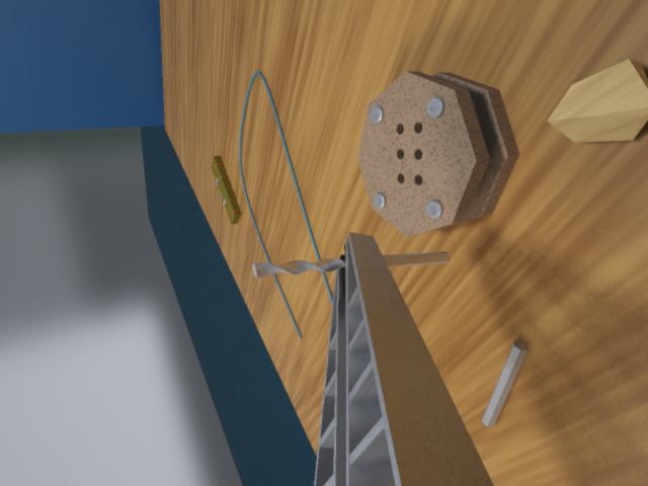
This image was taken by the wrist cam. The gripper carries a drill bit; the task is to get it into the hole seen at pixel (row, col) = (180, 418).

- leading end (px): x=445, y=257
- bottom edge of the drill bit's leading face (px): x=446, y=263
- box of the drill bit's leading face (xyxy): [441, 251, 450, 263]
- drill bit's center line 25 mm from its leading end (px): x=384, y=261
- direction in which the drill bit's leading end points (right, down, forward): [0.87, -0.03, 0.50]
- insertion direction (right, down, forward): [0.84, -0.20, 0.50]
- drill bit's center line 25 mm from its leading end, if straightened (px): x=386, y=276
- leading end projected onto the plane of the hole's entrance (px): x=466, y=250

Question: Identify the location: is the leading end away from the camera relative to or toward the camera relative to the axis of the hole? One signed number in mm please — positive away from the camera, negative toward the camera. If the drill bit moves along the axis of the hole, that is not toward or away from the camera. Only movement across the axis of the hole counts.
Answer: -13.8

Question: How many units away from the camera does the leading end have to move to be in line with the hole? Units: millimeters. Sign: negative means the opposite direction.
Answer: 13.8

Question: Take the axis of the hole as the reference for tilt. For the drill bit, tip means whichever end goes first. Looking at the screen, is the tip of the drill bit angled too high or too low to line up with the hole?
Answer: Too low

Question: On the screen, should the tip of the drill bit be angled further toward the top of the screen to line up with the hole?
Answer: Yes
